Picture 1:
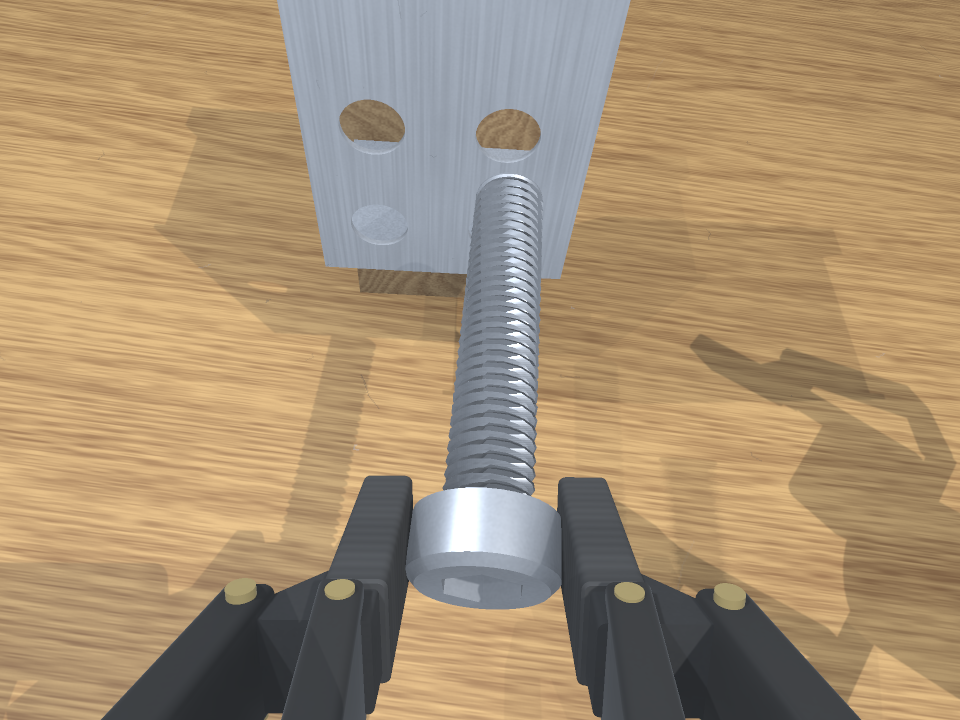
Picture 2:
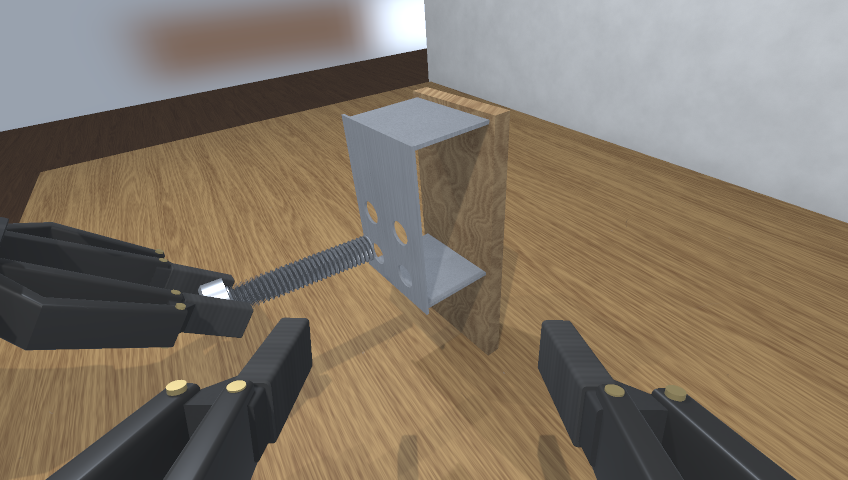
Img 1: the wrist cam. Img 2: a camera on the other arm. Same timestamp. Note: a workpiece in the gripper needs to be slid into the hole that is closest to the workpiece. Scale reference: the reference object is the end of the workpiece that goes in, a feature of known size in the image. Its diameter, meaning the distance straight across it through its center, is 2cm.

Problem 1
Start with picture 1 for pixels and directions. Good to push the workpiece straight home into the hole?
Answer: Not yet. Swing the workpiece's tail end 3 degrees to the right and 2 degrees away from the viewer, pivoting on its tip. Then push it straight in.
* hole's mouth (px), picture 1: (508, 136)
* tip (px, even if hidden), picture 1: (509, 197)
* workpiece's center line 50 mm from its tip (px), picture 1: (499, 333)
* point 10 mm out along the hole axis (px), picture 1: (508, 158)
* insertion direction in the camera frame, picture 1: [0.01, -0.83, 0.55]
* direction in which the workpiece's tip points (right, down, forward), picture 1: [0.07, -0.81, 0.58]
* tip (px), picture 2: (369, 247)
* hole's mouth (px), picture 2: (399, 233)
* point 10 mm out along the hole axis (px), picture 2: (388, 238)
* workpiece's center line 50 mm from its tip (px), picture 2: (304, 272)
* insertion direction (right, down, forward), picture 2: [0.80, -0.40, 0.45]
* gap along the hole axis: 26.9 mm
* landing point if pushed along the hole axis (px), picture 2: (399, 233)
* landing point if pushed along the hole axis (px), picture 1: (508, 137)

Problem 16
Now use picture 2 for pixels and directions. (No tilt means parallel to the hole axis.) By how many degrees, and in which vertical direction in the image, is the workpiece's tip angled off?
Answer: 3° down
